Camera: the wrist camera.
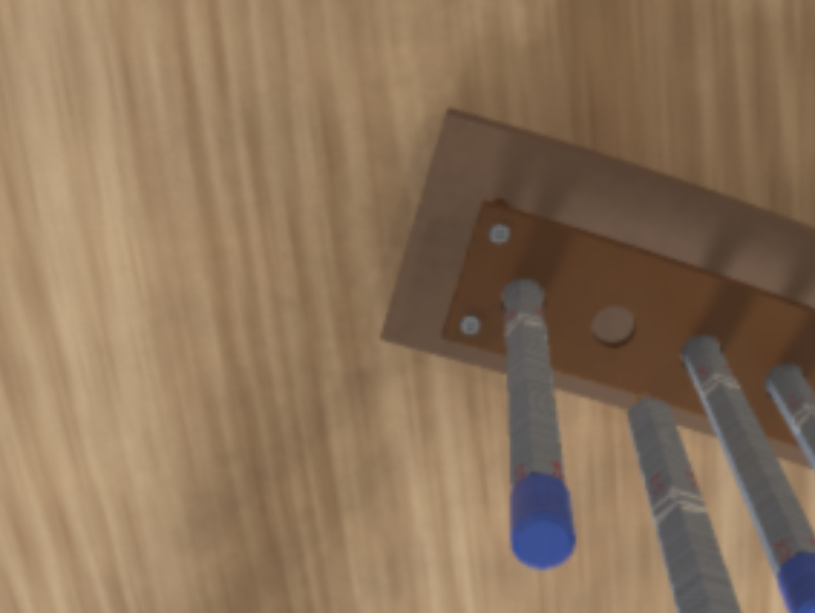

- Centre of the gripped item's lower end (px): (641, 393)
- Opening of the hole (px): (614, 327)
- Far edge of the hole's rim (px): (620, 347)
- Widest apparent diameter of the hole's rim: 44 px
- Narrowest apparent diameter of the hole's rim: 41 px
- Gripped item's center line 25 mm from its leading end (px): (657, 443)
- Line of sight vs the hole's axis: 18.3°
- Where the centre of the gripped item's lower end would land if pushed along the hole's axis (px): (617, 318)
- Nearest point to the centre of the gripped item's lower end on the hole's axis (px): (637, 403)
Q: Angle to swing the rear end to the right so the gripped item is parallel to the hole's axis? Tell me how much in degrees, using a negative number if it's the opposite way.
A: 0.0
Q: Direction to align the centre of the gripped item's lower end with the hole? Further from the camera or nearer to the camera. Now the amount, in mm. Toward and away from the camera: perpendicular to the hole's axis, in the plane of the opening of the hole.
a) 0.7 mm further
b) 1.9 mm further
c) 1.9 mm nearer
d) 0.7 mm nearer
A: b
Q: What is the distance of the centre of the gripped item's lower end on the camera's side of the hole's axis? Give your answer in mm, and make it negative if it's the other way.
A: 1.9
